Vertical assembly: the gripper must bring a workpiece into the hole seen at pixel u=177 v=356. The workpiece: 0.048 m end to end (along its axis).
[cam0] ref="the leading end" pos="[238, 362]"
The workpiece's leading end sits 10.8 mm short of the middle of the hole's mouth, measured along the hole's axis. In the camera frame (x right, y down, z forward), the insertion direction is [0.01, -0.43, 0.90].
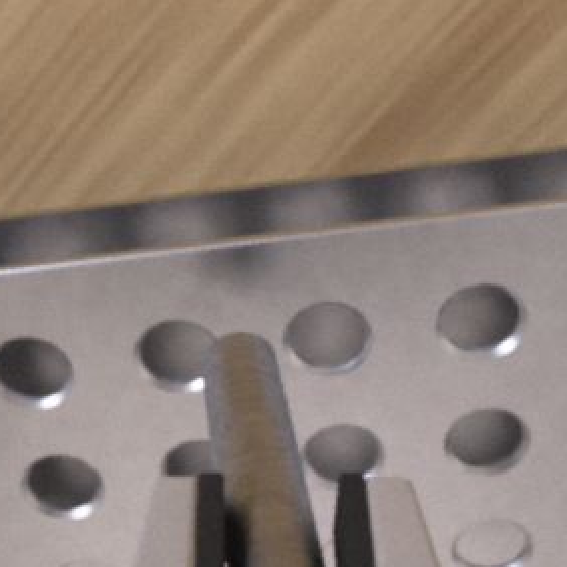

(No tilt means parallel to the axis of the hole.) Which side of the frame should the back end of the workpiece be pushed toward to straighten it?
Left
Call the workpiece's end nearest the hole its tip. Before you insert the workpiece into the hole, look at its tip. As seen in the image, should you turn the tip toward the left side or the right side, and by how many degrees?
The right side, 7 degrees
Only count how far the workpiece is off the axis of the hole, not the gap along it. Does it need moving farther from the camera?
Yes.
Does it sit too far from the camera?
No.
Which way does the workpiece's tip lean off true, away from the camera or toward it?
Toward
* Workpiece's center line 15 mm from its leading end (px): [255, 454]
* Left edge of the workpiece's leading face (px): [200, 363]
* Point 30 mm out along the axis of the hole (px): [159, 528]
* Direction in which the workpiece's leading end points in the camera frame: [-0.11, -0.48, 0.87]
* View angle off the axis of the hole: 36°
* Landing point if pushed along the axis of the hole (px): [239, 311]
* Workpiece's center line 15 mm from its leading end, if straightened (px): [237, 448]
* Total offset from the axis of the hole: 10.8 mm
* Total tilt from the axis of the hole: 8°
